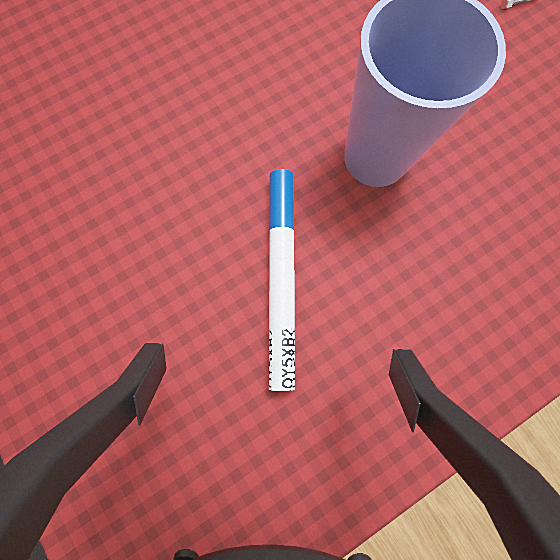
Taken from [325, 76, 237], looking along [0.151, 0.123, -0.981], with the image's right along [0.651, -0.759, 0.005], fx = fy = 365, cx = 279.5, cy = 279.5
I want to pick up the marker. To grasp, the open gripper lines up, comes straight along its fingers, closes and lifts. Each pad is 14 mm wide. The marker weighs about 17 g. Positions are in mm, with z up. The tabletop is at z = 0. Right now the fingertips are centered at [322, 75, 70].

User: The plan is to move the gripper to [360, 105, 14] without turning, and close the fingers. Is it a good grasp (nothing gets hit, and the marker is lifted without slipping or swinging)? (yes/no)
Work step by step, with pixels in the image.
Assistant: Open fingertips: [200, 276] and [361, 280]
Their height above the table: 14 mm
Way in: clear.
The fingers overlap it by 8 mm from their tips.
Width at the pads: 14 mm
Once gripped, the pads press on it about 15° from head-on.
Weight: about 17 g
Center of mass: [281, 275]
The pads can hold that.
Answer: yes
